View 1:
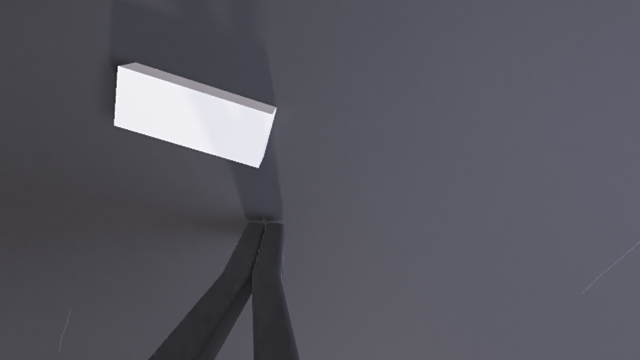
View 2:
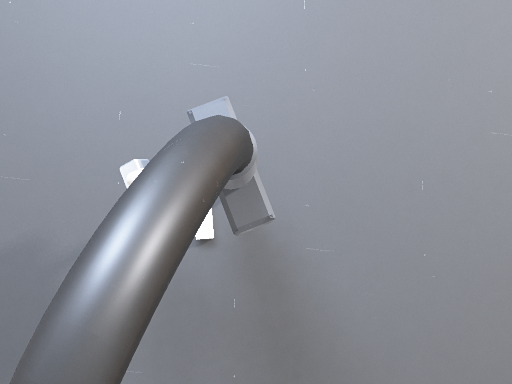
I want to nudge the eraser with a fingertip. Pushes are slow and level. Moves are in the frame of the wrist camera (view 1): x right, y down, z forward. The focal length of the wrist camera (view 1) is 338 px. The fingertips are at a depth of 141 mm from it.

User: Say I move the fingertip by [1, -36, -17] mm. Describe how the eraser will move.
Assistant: It slides, and turns counterclockwise by about 15° (seen from above).
